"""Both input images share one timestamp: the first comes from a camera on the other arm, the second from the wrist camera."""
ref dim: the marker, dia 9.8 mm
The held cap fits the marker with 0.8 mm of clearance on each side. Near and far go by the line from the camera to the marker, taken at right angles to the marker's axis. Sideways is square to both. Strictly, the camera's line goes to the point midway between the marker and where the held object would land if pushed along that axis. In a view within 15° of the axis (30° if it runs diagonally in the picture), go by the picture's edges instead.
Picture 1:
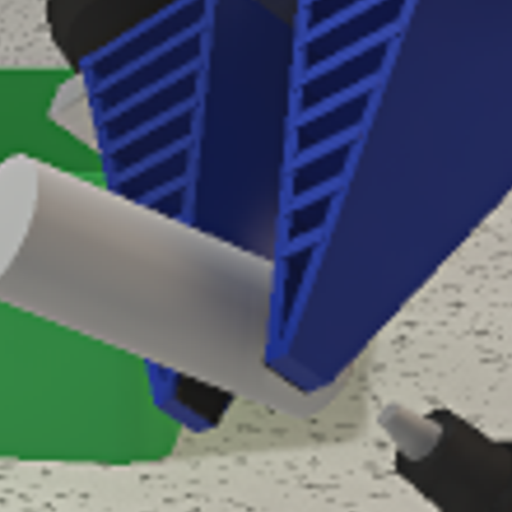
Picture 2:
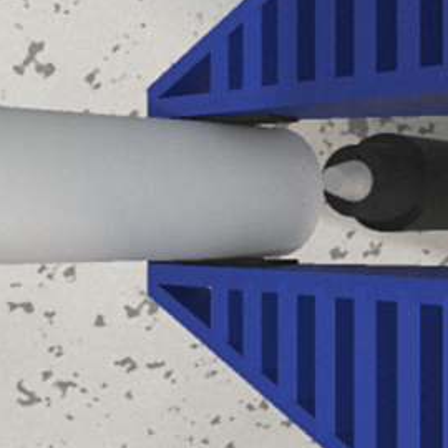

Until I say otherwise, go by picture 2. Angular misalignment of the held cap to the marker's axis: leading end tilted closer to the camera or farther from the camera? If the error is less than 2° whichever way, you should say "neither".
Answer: Closer
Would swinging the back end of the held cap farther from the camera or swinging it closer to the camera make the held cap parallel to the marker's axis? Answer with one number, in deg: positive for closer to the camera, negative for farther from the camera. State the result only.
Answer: 16
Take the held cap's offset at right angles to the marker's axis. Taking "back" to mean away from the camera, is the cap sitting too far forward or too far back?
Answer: too far back
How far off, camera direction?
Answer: 0.7 mm too far from the camera.
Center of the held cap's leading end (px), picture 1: [319, 356]
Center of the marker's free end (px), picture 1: [387, 413]
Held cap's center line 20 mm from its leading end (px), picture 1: [165, 291]
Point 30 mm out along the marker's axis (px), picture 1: [180, 251]
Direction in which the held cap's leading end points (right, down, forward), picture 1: [0.84, 0.31, 0.44]
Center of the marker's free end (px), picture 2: [332, 179]
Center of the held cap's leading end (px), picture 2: [278, 192]
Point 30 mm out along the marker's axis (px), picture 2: [187, 172]
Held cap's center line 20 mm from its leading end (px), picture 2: [130, 188]
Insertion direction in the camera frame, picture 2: [0.52, 0.00, 0.85]
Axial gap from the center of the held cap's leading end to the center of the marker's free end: 11.3 mm
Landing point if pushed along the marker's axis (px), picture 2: [326, 193]
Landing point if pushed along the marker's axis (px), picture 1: [395, 415]
